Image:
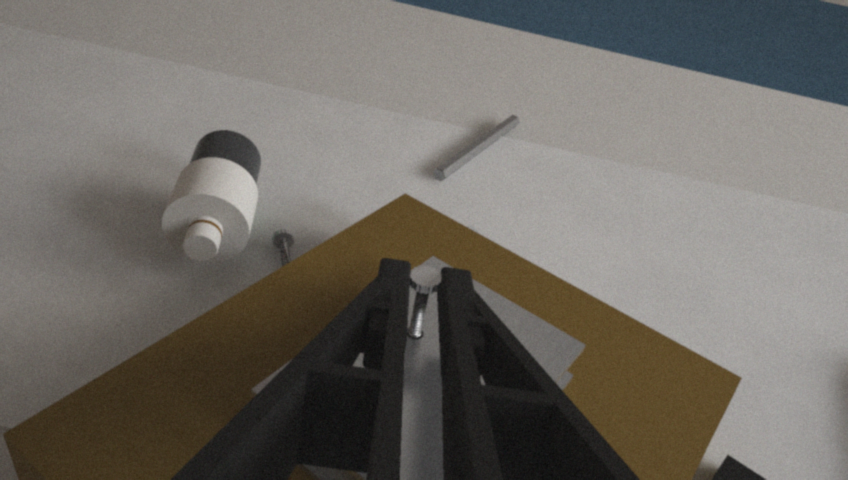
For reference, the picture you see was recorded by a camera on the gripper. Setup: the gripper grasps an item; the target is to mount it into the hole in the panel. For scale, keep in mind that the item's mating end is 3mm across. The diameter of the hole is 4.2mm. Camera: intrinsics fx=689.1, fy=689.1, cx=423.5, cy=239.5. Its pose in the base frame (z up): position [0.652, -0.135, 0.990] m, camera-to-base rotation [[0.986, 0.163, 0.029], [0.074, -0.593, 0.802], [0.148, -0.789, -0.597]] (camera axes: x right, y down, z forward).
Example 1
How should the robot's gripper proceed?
It's lined up and straight, so slide it straight in.
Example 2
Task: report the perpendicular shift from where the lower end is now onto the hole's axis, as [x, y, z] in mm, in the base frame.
[0.0, 0.0, 0.0]
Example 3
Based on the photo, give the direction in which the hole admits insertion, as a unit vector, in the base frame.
[0.00, 0.00, -1.00]
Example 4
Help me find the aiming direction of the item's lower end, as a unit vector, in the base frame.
[0.00, 0.00, -1.00]
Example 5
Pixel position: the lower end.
(414, 332)
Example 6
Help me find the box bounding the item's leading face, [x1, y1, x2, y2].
[408, 328, 421, 337]
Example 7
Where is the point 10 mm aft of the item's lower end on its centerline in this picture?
(421, 300)
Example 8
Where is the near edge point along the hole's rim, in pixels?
(413, 339)
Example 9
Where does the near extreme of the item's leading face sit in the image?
(413, 337)
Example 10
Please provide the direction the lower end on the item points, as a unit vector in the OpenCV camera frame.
[-0.15, 0.79, 0.60]
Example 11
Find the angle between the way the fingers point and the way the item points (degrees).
70
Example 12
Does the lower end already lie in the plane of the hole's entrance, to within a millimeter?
yes
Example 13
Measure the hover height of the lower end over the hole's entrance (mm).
0
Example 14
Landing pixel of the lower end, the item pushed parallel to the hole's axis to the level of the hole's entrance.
(414, 333)
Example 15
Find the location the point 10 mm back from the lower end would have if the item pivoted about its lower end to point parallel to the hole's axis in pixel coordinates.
(421, 300)
